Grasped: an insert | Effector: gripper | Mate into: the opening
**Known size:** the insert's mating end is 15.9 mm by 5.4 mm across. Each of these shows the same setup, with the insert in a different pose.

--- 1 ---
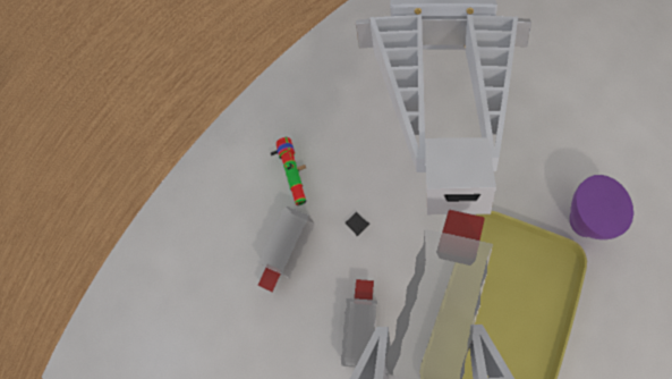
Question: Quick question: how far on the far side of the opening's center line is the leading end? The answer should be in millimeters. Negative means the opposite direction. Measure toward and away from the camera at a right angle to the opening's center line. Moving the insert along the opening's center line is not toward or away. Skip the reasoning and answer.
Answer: +1.9
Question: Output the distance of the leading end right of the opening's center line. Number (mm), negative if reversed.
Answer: +1.1
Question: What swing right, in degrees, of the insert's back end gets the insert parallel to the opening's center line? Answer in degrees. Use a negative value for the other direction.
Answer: +16
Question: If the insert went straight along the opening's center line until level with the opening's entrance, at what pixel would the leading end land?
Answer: (464, 200)
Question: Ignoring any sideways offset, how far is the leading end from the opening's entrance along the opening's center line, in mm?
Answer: 8.6 mm

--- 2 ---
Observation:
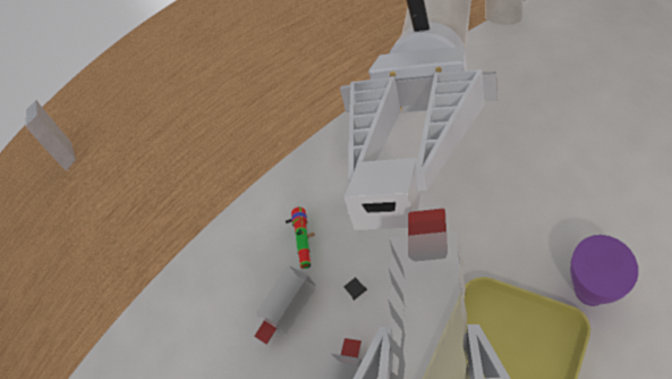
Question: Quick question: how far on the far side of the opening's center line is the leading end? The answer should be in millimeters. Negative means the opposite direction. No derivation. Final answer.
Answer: -7.5
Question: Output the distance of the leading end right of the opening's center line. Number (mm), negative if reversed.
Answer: +20.9
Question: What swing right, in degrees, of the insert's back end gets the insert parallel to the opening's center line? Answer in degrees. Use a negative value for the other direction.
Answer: -10
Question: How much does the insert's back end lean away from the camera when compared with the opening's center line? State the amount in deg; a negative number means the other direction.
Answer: +15
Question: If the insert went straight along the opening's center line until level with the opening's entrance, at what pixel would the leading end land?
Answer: (428, 205)
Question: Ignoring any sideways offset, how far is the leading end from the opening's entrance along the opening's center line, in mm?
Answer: 5.5 mm

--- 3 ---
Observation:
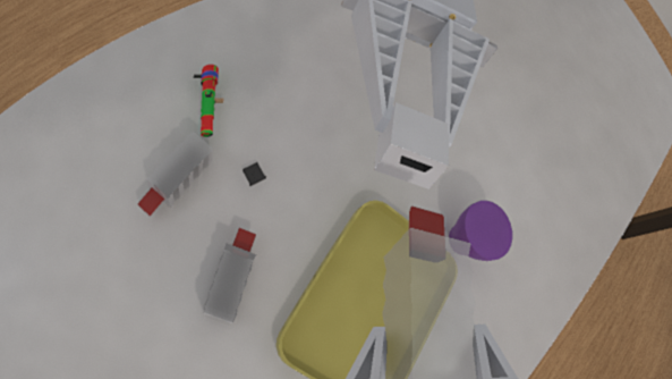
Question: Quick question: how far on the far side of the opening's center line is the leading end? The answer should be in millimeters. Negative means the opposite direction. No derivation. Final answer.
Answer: +2.4
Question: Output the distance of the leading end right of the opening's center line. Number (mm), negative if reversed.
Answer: +5.3
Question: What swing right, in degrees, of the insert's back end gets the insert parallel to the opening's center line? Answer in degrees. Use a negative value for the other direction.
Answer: -3
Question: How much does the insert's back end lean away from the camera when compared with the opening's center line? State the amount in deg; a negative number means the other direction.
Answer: +2
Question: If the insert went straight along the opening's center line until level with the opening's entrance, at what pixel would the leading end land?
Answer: (426, 168)
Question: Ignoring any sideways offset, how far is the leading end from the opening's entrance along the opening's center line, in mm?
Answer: 25.8 mm

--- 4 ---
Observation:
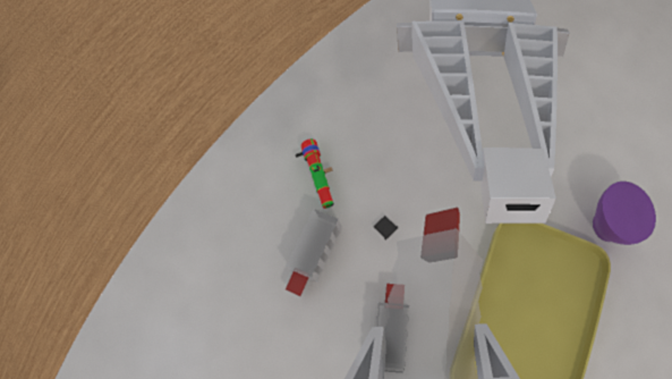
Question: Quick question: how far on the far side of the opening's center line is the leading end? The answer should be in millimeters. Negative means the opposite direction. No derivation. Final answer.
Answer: -7.3
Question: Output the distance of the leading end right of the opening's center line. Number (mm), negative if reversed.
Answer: -34.1
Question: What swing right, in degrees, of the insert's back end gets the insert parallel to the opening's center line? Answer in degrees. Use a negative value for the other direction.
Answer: +7
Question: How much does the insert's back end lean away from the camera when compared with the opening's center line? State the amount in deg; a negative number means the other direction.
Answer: -1
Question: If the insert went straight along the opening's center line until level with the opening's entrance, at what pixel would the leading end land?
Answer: (443, 206)
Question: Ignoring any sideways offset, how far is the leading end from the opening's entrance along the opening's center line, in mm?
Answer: 3.7 mm

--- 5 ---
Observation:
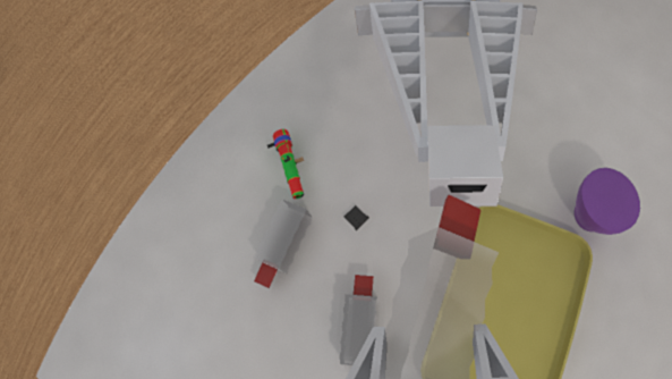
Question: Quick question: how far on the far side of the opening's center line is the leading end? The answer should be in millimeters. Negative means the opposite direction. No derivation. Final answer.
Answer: +0.6
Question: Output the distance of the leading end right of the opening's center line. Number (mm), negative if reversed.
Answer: -2.6
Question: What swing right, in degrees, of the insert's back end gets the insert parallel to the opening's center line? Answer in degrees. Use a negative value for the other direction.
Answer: +17
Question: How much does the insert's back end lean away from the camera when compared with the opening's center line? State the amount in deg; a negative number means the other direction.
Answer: +10
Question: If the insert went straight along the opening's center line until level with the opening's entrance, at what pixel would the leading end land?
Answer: (461, 190)
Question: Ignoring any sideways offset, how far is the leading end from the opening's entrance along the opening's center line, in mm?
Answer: 6.7 mm

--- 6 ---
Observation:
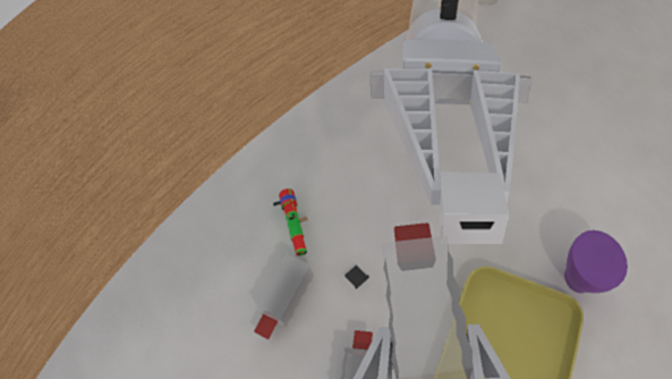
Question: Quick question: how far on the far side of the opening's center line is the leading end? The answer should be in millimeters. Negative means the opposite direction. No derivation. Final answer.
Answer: -2.5
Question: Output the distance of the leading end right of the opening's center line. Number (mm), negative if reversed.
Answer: -29.2
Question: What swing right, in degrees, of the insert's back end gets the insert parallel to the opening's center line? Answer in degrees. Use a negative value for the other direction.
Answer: -6
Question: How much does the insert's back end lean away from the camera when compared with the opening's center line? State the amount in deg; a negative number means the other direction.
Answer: +1
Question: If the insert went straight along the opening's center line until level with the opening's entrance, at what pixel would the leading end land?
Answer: (411, 226)
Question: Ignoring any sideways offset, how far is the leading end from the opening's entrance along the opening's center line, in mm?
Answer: 0.9 mm

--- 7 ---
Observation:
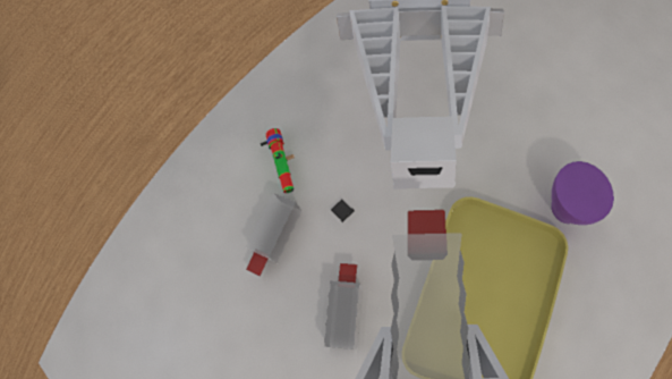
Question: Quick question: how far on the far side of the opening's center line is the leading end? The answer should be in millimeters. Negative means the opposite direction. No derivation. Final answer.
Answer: 0.0
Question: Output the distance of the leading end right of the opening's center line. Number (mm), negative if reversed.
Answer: 0.0
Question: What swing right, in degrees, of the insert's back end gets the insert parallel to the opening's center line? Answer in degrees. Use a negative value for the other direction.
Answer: 0
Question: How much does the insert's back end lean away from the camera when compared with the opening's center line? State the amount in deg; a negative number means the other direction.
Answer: 0
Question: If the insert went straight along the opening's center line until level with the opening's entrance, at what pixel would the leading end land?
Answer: (425, 171)
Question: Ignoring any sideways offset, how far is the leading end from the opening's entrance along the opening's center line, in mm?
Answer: 23.4 mm

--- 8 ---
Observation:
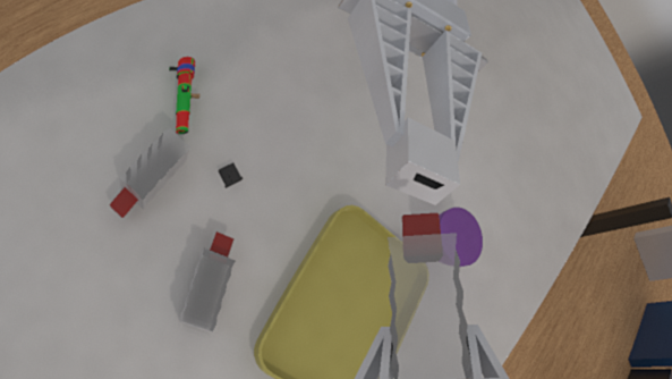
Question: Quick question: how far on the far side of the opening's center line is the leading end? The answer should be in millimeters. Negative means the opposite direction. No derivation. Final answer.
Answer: -1.8
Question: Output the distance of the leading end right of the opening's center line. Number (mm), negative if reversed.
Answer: -4.0
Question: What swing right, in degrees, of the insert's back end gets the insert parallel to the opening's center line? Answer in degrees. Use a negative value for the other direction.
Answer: -1
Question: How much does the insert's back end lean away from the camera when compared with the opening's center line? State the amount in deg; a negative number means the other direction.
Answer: -2
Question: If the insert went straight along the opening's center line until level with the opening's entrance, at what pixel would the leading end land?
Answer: (419, 180)
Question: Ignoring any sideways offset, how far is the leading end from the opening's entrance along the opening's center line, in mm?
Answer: 21.1 mm
